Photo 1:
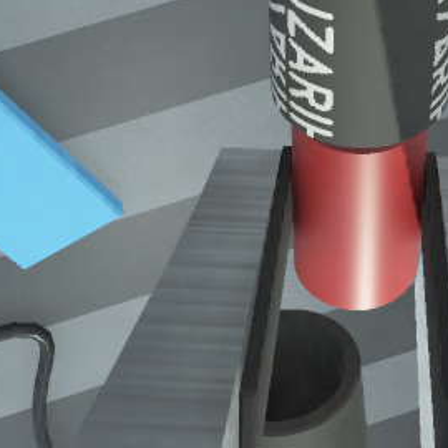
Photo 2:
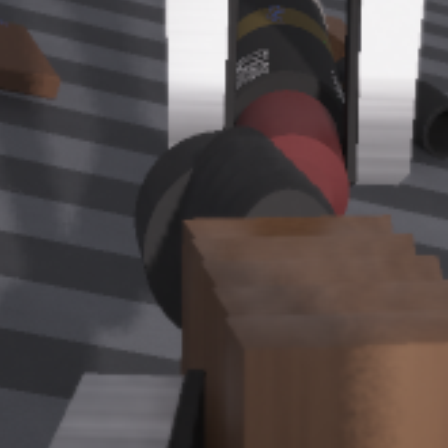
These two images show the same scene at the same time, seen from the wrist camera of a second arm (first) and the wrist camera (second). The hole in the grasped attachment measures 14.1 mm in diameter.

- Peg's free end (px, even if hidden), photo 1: (355,269)
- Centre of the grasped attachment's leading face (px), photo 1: (282,366)
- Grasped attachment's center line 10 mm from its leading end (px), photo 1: (290,433)
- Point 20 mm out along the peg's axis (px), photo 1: (352,387)
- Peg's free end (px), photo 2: (291,197)
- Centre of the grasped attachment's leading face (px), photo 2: (220,215)
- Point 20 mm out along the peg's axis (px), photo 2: (297,256)
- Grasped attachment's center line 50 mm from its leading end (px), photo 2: (280,323)
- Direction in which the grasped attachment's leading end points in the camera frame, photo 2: [-0.17, 0.05, 0.98]
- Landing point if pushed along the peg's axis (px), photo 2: (221,177)
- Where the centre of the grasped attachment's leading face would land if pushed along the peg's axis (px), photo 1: (280,282)
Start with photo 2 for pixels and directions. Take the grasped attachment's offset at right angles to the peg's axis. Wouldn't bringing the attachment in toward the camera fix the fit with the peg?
No
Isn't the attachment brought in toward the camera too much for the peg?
Yes
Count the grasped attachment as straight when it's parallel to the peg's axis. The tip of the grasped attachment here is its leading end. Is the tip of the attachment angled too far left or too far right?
Too far left
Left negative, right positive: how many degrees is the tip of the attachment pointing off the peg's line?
-6°
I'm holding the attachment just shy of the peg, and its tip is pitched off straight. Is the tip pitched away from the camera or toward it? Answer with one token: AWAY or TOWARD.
AWAY
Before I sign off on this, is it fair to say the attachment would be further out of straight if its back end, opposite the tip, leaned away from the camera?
No
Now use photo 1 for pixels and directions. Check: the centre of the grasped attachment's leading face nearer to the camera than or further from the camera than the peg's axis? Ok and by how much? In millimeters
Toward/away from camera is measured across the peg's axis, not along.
Nearer, 1.6 mm
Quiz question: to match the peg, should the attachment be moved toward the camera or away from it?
Away from it
